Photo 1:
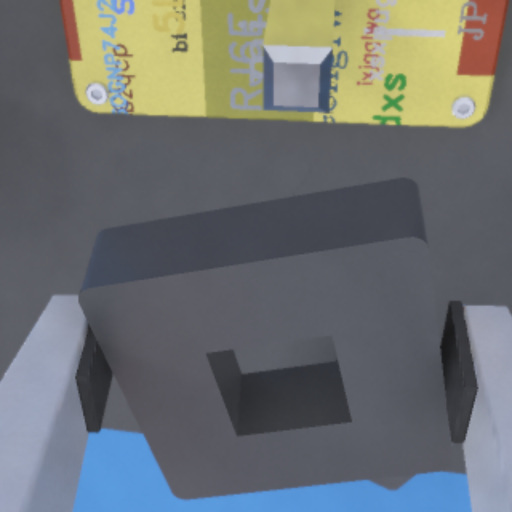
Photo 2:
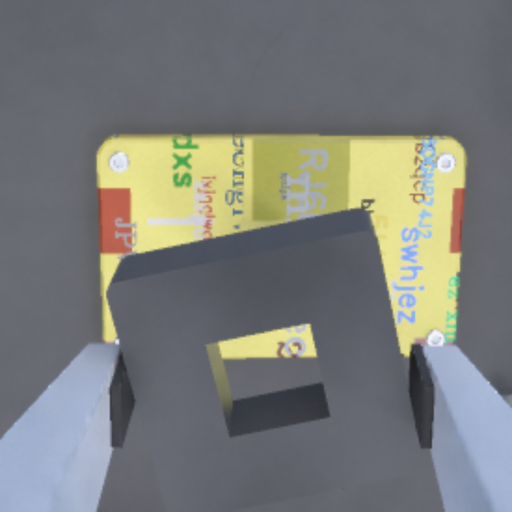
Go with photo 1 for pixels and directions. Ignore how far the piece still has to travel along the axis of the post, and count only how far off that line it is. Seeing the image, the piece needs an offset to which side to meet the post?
The left
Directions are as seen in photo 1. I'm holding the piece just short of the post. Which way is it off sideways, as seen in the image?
Right.
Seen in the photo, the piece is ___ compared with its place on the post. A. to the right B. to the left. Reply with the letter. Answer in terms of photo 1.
A
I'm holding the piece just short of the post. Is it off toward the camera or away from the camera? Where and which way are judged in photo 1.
It's off away from the camera.
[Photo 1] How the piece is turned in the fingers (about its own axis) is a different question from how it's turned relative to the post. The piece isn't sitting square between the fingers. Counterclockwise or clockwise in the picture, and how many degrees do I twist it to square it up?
Clockwise, 13°
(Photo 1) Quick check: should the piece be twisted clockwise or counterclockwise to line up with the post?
clockwise
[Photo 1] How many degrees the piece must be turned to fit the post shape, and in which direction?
13° clockwise
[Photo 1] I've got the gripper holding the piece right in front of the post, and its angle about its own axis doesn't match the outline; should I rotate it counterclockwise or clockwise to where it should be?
Rotate it 13° clockwise.
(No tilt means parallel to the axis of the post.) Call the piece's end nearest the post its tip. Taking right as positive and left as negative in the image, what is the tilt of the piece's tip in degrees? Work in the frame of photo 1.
-2°
